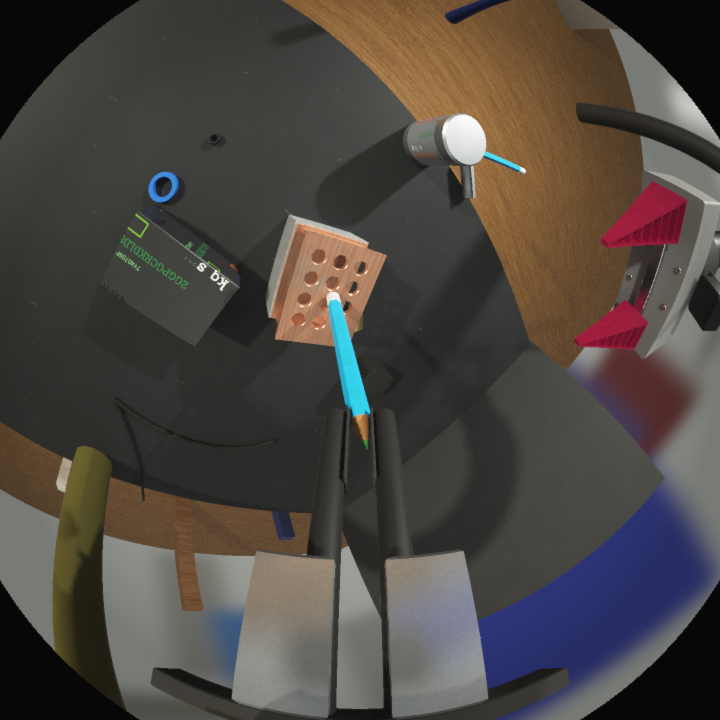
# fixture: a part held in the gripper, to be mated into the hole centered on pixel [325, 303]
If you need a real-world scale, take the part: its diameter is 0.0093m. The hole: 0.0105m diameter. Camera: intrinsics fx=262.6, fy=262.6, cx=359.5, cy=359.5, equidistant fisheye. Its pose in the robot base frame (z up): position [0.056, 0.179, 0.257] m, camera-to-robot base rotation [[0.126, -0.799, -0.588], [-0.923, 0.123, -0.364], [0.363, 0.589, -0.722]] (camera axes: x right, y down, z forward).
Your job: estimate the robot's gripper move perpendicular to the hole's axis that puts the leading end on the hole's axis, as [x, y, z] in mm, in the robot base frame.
[-5.6, 4.7, 0.0]

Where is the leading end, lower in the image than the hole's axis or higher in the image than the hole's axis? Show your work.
Leading end at [332, 297], hole at [325, 303]
Gap along the axis ≈ 0.8 mm
Pushed straight in, it lands at [332, 296]
Its miss has a component of 6.0 px toward the top of the picture
Scale that way ≈ 1.21 px/mm
Offset = 6.0 / 1.21 = 5.0 mm
So: Higher

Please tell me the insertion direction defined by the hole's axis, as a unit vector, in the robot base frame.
[0.00, 0.00, -1.00]

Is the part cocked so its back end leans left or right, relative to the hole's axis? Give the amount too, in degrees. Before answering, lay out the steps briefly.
Leading end at [332, 297]
50 mm back along its center line: [340, 333]
If it were straight, that would be at [357, 331]
The difference has a component of 16.1 px left
At about 1.68 px/mm, that's 16.1 / 1.68 = 9.6 mm
Its back end leans asin(9.6 / 50) = 11° that way, so its leading end points right
So: Left, 11 deg

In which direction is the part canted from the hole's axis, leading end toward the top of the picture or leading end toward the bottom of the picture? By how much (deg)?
0 deg

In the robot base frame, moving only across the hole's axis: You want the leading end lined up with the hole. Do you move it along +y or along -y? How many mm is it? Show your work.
Move right ≈ -5.4 mm, along [0.13, -0.99, 0.00]
Move toward the bottom of the picture ≈ 4.9 mm, along [-0.99, -0.13, 0.00]
y: -5.4 × -0.99 + 4.9 × -0.13 = 4.7 mm
So: +y, 4.7 mm

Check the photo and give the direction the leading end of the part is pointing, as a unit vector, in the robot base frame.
[0.03, -0.19, -0.98]

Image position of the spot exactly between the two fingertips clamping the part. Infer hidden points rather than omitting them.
[359, 416]

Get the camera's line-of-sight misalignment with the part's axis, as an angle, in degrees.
25 deg

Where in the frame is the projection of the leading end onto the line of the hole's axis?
[326, 304]
